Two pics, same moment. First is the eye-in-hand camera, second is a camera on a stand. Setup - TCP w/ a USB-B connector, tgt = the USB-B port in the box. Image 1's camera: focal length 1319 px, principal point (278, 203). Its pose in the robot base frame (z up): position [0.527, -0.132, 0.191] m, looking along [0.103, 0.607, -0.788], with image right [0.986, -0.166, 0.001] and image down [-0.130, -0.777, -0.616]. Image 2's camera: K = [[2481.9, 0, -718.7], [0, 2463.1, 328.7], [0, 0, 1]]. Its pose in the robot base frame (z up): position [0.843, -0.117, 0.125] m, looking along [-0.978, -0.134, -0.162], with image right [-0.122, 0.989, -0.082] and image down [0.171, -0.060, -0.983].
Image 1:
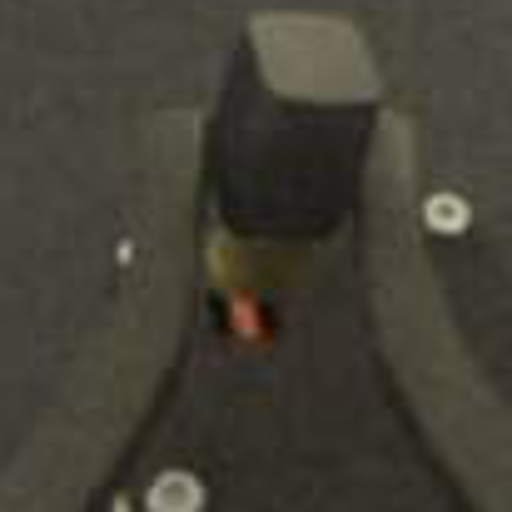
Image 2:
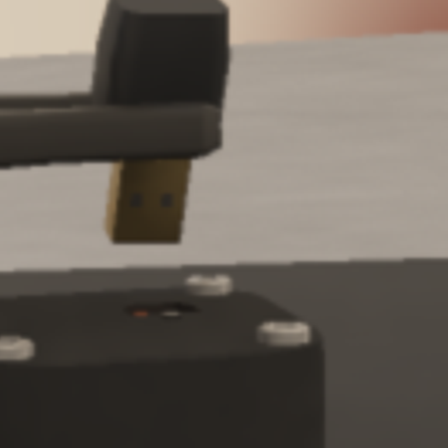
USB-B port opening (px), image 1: (243, 307)
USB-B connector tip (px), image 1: (244, 274)
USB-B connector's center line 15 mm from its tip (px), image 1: (277, 170)
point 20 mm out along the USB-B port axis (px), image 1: (239, 194)
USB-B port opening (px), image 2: (159, 308)
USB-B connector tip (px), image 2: (138, 233)
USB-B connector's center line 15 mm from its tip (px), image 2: (153, 116)
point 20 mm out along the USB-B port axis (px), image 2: (155, 144)
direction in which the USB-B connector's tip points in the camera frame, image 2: [0.02, 0.91, 0.41]
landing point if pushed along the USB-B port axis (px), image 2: (140, 309)
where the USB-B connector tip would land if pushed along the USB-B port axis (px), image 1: (246, 323)

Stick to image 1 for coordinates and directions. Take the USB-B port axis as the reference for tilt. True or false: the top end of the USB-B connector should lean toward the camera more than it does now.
True

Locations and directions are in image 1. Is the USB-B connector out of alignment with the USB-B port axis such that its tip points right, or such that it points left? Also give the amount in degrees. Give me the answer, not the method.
14° left

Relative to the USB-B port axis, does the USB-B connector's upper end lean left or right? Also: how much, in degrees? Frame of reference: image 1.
14° right

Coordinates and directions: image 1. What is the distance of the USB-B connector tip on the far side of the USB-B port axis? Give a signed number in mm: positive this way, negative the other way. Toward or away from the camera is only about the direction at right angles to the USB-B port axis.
-2.1
